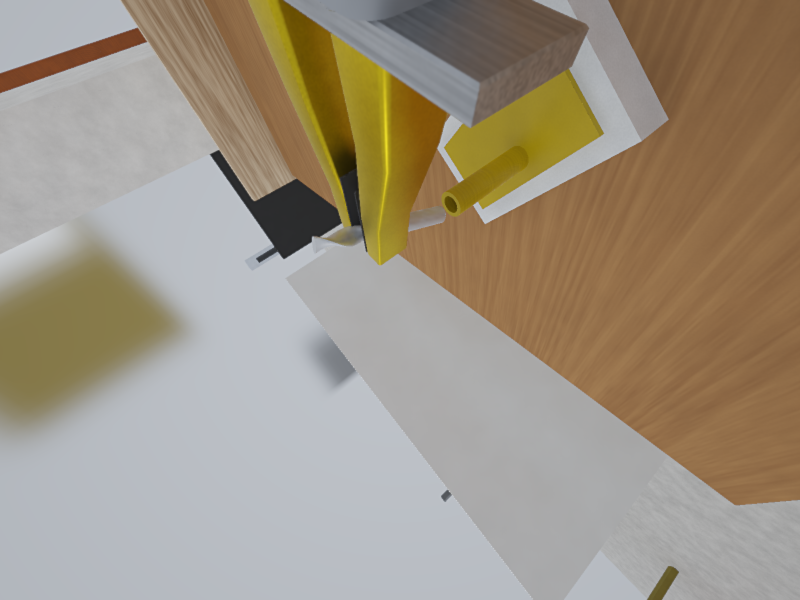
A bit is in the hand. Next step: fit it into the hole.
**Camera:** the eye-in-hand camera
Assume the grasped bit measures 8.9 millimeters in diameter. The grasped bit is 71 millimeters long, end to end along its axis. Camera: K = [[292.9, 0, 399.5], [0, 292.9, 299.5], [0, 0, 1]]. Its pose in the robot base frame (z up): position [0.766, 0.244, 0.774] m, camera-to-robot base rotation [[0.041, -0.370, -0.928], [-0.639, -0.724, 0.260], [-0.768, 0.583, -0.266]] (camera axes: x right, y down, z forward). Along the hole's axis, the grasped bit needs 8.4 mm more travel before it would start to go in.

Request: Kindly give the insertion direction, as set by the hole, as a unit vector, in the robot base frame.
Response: [0.00, 0.00, -1.00]

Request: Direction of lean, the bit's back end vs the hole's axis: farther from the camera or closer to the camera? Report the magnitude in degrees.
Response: Closer, 11.6 degrees

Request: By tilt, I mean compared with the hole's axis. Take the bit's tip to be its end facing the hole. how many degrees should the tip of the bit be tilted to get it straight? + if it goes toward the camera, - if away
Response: +11.6°

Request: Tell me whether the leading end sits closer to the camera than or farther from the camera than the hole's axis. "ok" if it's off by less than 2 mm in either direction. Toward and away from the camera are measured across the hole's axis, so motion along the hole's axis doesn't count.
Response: ok

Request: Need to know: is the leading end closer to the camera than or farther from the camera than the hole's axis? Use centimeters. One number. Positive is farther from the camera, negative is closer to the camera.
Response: -0.07

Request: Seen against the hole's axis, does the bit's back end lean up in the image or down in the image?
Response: Up

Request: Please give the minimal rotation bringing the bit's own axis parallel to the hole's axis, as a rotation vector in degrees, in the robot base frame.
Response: [9, -17, 0]

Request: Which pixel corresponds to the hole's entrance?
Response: (450, 204)

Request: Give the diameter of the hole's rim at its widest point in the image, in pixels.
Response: 18 px

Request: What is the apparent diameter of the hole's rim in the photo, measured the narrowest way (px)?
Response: 10 px

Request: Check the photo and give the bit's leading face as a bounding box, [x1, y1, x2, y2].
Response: [436, 207, 445, 220]

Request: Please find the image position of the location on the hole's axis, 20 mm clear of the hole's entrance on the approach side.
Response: (423, 223)

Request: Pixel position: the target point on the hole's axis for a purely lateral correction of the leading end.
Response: (439, 212)

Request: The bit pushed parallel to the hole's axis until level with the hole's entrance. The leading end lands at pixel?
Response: (452, 206)

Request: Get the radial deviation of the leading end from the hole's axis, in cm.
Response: 0.14 cm
